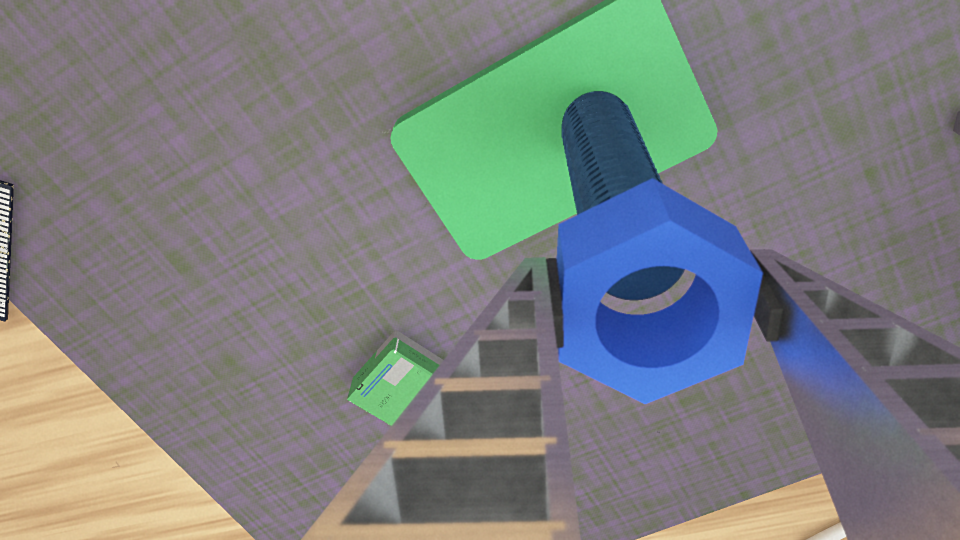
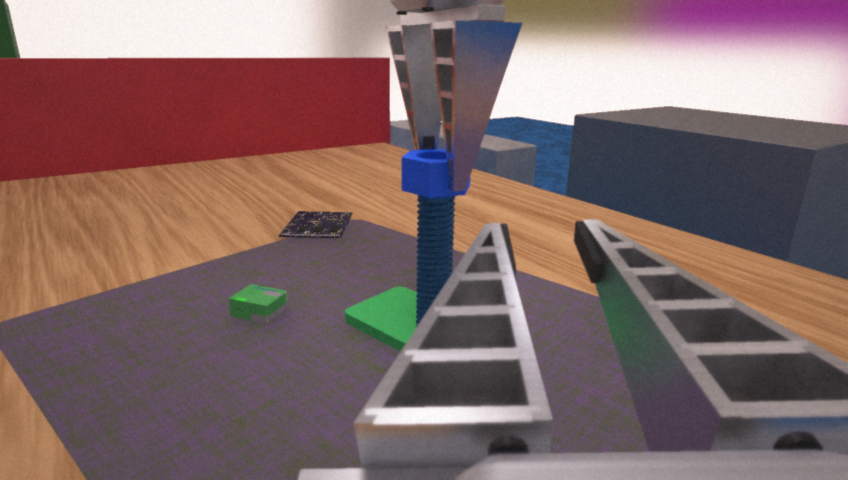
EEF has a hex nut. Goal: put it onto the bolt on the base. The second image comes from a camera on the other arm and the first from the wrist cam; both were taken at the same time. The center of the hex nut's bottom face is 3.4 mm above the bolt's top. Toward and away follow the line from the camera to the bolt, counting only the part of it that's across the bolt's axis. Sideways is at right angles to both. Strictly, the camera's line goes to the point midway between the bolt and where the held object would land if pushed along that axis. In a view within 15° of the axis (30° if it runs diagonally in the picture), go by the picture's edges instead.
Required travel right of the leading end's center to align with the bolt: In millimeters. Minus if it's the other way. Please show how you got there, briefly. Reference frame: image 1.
Leading end at (641, 268), bolt at (638, 259)
Gap along the axis ≈ 3.4 mm
Pushed straight on, it lands at (638, 259)
Its miss has a component of 0.0 px right
Scale that way ≈ 5.32 px/mm
Offset = 0.0 / 5.32 = 0.0 mm
Final answer: 0.0
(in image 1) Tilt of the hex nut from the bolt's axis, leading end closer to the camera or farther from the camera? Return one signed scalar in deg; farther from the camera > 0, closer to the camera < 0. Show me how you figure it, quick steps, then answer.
Leading end at (641, 268)
10 mm back along its center line: (650, 296)
If it were straight, that would be at (650, 296)
The difference has a component of 0.0 px closer to the camera
At about 4.74 px/mm, that's 0.0 / 4.74 = 0.0 mm
Its back end leans asin(0.0 / 10) = 0° that way
Final answer: 0
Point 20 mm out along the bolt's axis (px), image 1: (656, 317)
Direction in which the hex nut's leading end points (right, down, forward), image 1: [0.03, -0.50, 0.86]
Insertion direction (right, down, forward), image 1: [0.02, -0.50, 0.87]
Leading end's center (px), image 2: (436, 188)
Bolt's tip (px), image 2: (436, 195)
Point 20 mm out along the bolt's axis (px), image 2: (437, 156)
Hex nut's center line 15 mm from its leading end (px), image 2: (437, 159)
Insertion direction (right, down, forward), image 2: [-0.01, 0.94, 0.34]
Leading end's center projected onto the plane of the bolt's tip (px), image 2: (436, 195)
